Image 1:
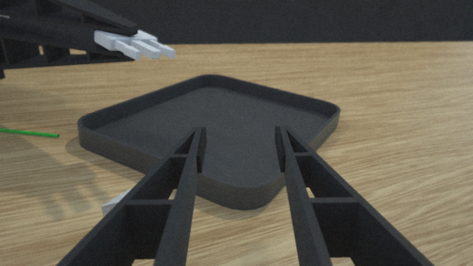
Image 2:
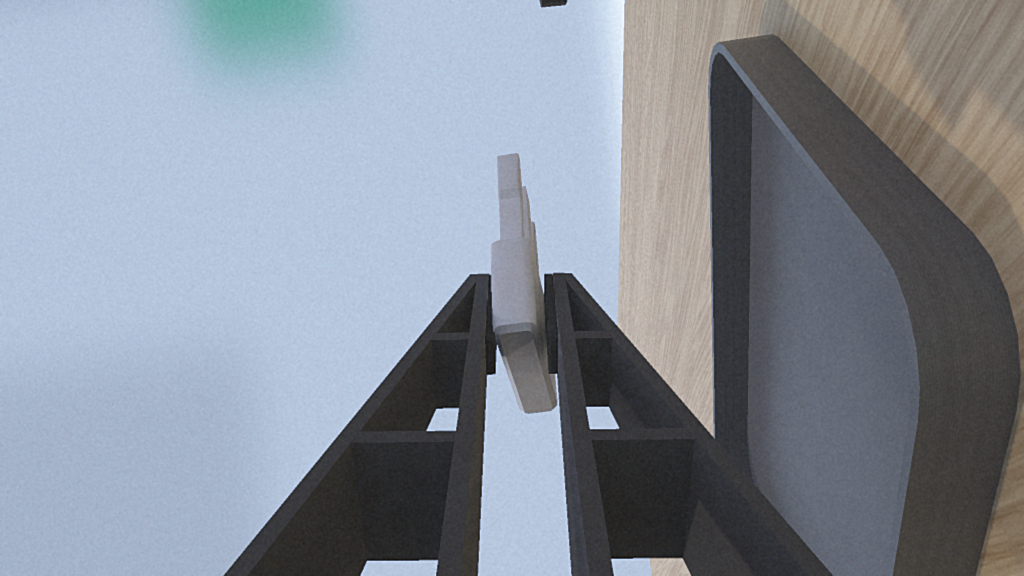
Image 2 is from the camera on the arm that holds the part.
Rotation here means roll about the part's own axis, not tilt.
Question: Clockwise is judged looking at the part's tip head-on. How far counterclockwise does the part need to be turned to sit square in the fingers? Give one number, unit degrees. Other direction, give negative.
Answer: 9

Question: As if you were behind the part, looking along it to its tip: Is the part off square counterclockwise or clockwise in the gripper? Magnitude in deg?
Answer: Counterclockwise, 9°

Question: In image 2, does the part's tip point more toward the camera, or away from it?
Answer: Away

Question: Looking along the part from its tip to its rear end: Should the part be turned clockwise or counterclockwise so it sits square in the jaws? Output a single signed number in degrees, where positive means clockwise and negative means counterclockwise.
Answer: -9
